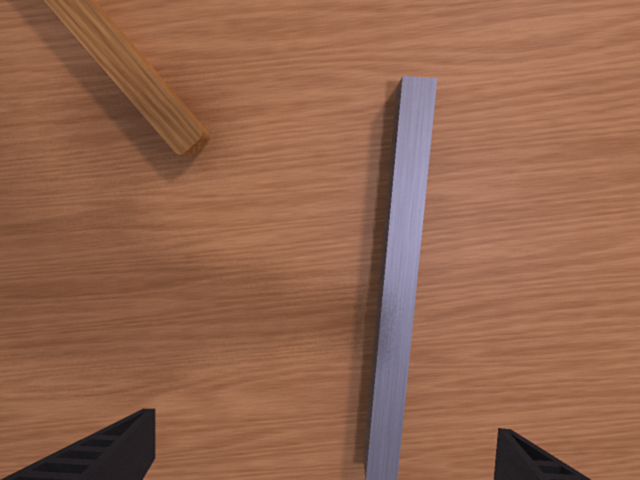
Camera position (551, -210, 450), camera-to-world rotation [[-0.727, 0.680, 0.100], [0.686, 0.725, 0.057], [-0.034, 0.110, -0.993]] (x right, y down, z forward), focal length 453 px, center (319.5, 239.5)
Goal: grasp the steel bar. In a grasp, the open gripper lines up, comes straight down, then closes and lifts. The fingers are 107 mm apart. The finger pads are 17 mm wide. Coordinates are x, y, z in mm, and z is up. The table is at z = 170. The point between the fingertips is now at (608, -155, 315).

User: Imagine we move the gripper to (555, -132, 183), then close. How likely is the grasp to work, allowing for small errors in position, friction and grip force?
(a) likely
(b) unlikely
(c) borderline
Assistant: a

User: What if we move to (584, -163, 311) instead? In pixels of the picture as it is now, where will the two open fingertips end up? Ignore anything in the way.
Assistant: (193, 360) and (530, 378)

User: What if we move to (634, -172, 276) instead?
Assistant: (119, 393) and (382, 408)

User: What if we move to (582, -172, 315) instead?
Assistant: (175, 342) and (524, 360)

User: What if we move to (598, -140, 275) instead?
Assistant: (236, 389) and (502, 404)
